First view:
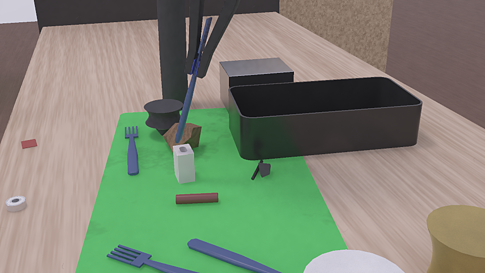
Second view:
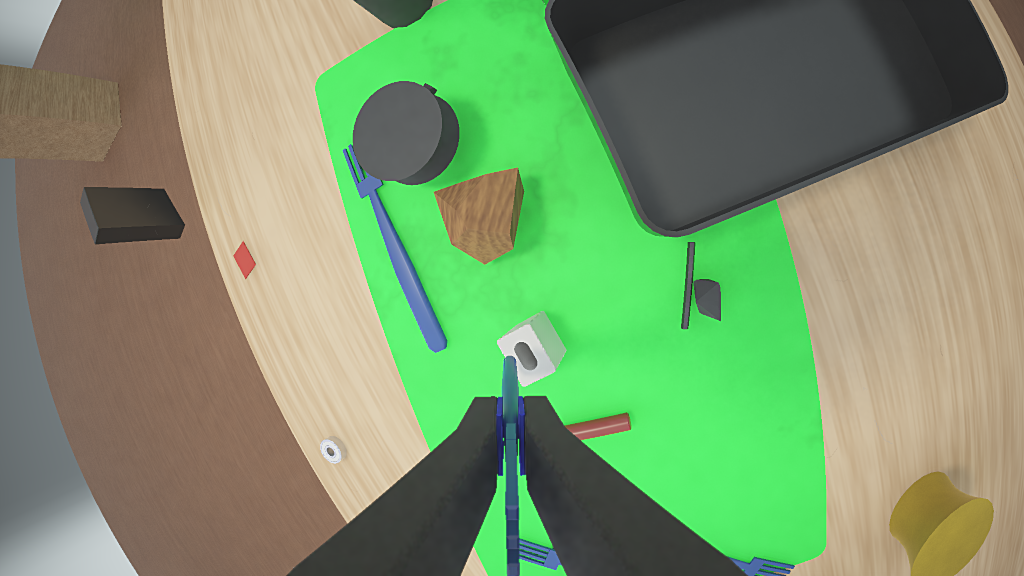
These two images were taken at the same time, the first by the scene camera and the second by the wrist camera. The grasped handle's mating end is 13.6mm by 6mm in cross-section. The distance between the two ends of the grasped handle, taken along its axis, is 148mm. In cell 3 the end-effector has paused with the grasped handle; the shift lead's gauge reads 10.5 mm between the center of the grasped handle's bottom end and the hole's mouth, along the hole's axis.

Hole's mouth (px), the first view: (183, 149)
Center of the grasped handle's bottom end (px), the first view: (177, 142)
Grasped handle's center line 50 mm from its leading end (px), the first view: (187, 102)
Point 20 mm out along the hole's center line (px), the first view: (182, 133)
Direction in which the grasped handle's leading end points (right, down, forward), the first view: [-0.28, 0.89, 0.35]
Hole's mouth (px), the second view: (525, 356)
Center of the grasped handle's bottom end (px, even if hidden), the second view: (509, 367)
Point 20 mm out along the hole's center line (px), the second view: (515, 368)
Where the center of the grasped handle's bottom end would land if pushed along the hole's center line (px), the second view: (515, 361)
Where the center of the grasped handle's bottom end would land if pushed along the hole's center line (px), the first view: (178, 150)
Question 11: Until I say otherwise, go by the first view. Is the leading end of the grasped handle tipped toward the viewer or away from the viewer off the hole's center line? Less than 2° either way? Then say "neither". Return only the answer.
neither
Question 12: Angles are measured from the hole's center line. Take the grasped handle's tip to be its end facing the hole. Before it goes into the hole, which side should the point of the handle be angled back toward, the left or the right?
It should be angled back toward the right.
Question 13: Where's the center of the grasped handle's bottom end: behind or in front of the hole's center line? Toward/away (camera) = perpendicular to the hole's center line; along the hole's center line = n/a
In front
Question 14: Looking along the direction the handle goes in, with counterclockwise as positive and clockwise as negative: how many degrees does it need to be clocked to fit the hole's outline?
29.6°
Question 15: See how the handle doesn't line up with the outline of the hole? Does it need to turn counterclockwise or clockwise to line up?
counterclockwise
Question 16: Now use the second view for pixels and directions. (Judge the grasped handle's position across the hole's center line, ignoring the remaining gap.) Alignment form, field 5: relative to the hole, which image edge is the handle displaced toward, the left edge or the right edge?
Left edge
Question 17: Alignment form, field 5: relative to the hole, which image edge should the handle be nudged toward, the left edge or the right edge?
Right edge
